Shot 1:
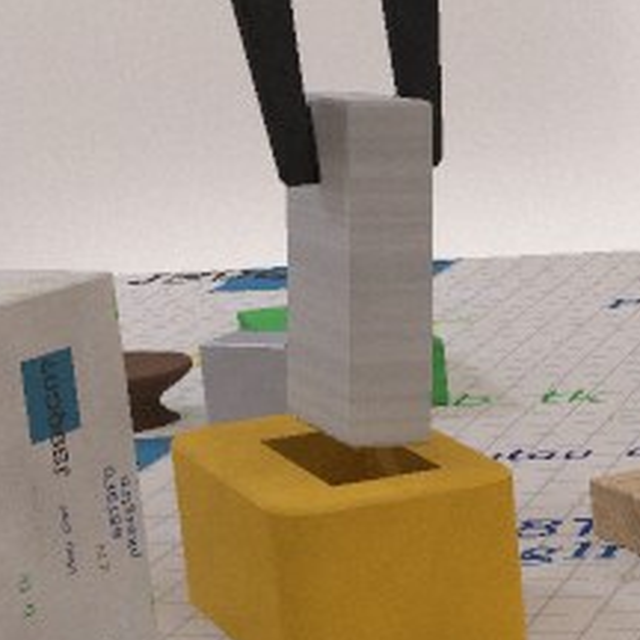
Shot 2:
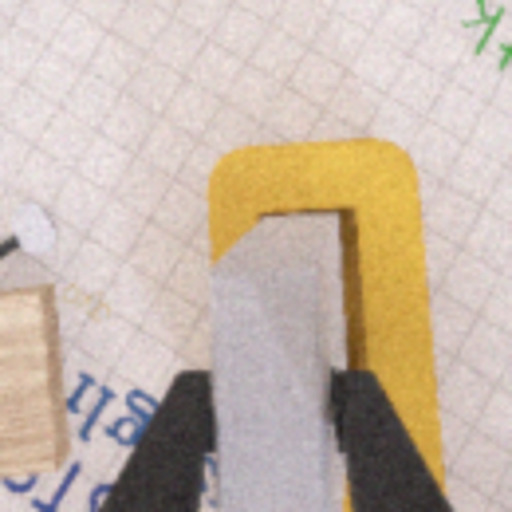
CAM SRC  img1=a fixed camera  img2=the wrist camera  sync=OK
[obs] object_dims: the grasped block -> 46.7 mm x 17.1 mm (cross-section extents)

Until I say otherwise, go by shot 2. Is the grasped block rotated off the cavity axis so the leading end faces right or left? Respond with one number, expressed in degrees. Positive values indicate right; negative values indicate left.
+6
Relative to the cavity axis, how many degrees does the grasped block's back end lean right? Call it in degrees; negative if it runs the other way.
-6
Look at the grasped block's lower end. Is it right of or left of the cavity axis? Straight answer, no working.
left
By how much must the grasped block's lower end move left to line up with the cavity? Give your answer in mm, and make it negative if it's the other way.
-2
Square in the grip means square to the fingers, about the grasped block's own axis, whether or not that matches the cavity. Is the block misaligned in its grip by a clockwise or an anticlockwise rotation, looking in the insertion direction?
Anticlockwise
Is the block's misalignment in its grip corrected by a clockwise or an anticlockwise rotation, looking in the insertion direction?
Clockwise
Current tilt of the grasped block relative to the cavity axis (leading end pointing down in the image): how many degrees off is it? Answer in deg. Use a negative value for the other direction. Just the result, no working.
-2
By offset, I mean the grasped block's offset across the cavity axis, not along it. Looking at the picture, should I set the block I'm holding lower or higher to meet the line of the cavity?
lower
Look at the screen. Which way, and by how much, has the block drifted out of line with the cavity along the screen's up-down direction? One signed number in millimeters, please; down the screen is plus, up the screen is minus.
-2 mm
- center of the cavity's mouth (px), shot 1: [347, 454]
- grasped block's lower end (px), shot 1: [357, 430]
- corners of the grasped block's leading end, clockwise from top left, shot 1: [293, 417], [362, 414], [425, 445], [353, 448]
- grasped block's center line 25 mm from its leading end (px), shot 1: [357, 310]
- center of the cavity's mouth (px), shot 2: [314, 325]
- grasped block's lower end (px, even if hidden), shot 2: [306, 318]
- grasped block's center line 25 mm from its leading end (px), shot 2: [296, 349]
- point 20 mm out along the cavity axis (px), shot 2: [318, 346]
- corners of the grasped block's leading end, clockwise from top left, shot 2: [269, 219], [334, 217], [345, 422], [278, 422]
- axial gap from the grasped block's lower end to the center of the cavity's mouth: 5 mm
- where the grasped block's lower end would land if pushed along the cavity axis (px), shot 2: [306, 314]
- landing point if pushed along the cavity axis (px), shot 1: [360, 454]
